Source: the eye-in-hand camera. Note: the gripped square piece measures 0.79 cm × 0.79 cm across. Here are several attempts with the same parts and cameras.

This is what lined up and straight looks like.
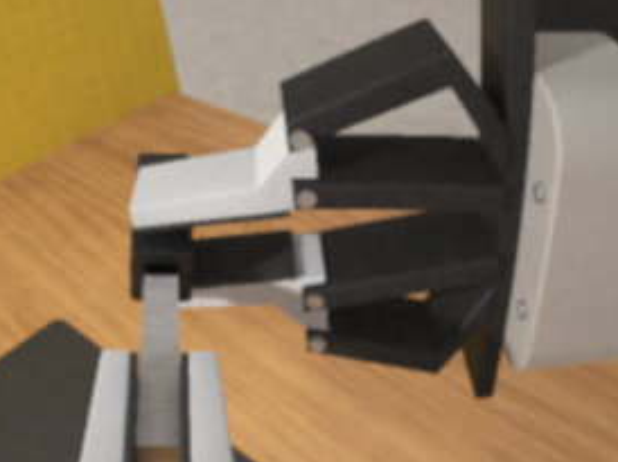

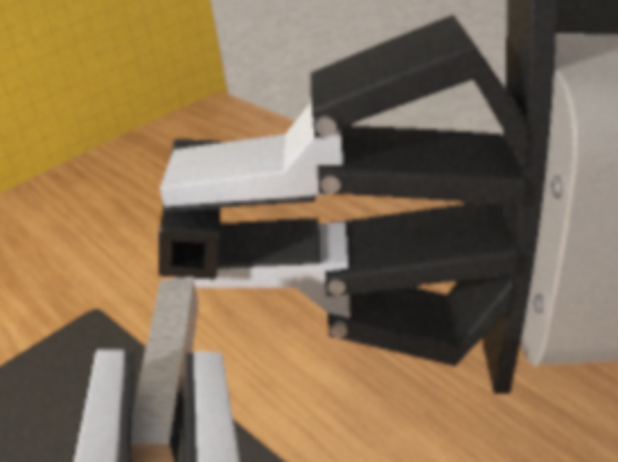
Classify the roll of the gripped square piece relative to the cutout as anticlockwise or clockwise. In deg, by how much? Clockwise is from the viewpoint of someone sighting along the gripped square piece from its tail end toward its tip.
Anticlockwise, 12°
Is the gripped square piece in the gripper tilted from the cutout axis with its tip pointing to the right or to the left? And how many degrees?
Right, 2°
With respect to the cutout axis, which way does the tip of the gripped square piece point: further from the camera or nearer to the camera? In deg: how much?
Further, 1°
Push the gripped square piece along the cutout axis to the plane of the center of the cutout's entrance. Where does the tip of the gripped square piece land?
[183, 259]
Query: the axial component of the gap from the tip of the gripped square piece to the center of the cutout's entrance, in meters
0.013 m

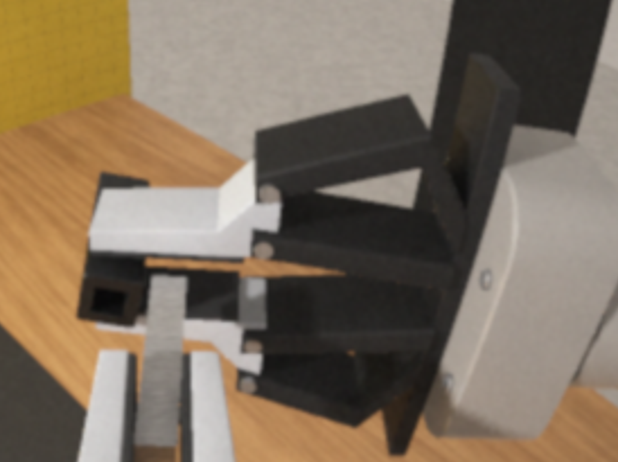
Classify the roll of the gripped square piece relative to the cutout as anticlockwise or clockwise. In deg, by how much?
Anticlockwise, 11°
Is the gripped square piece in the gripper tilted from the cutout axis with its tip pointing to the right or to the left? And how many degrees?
Right, 3°
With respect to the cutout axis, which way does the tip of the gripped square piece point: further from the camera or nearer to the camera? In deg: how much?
0°
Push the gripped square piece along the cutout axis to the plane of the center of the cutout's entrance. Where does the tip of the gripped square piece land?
[168, 284]
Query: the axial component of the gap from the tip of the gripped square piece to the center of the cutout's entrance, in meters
0.002 m

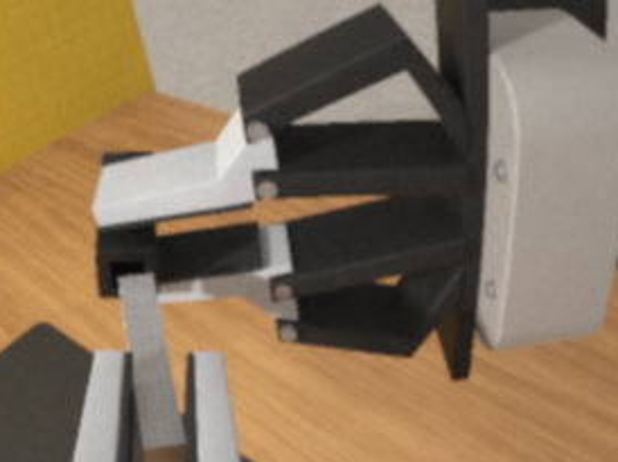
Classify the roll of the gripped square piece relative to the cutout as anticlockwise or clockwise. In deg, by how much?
Anticlockwise, 1°
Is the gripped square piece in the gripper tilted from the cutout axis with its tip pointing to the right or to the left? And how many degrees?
Left, 6°
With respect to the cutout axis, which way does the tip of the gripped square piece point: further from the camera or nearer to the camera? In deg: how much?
0°
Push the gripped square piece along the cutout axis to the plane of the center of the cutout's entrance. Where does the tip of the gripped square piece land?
[136, 273]
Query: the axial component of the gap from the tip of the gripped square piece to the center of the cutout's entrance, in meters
0.006 m

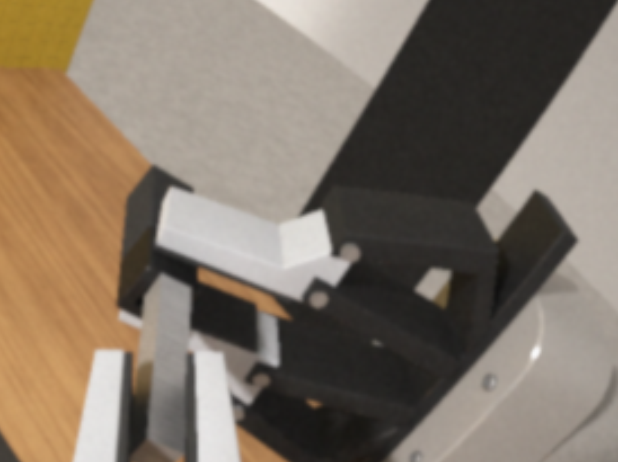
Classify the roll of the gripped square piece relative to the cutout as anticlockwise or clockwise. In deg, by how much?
Anticlockwise, 4°
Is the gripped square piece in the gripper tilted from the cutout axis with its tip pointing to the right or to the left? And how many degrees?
Right, 2°
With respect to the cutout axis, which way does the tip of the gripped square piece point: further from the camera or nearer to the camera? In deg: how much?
Further, 2°
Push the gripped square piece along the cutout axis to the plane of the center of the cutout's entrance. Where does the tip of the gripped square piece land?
[167, 289]
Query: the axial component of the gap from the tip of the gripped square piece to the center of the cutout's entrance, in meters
0.001 m

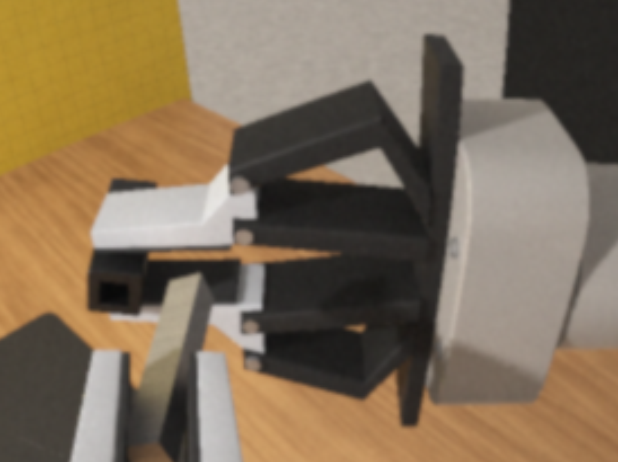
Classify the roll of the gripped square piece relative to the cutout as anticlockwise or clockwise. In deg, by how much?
Anticlockwise, 30°
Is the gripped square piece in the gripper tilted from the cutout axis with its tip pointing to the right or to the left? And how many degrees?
Right, 7°
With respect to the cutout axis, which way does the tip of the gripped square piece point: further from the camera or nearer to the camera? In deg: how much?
Nearer, 1°
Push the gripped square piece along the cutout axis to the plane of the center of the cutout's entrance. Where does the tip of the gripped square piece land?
[195, 244]
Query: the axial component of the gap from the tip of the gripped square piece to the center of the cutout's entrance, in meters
0.018 m

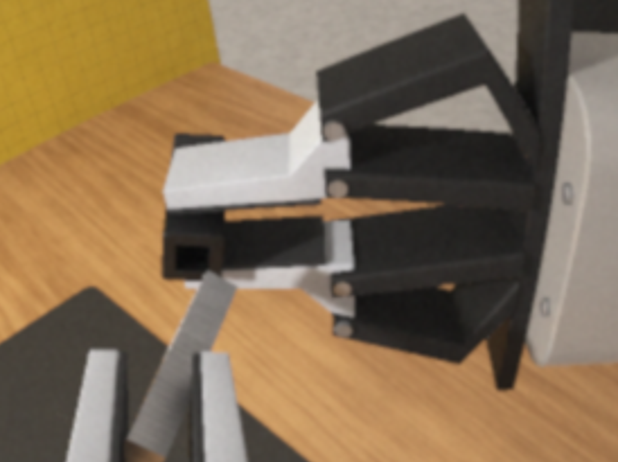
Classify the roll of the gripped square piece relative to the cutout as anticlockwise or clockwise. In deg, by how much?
Clockwise, 19°
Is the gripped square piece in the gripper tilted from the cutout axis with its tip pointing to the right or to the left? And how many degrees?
Right, 15°
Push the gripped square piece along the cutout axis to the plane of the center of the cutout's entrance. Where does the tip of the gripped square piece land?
[217, 259]
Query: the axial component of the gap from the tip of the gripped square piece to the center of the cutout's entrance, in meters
0.011 m

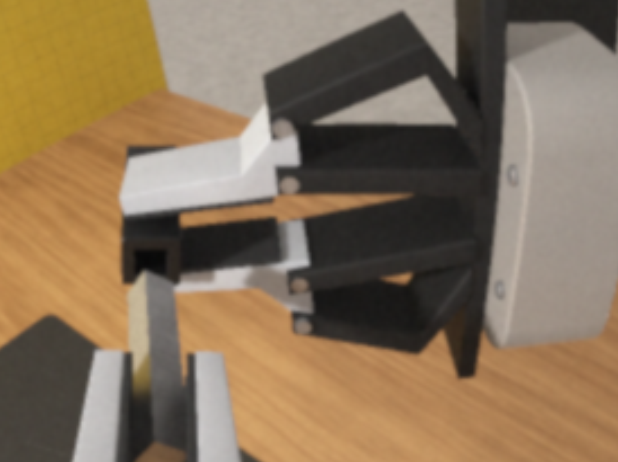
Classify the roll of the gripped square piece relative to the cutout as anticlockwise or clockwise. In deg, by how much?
Clockwise, 31°
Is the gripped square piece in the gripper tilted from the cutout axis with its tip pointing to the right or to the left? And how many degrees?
Left, 3°
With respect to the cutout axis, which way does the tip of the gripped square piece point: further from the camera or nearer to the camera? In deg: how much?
0°
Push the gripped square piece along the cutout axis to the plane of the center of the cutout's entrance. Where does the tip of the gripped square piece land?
[150, 258]
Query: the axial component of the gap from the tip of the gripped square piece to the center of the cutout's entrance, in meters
0.012 m
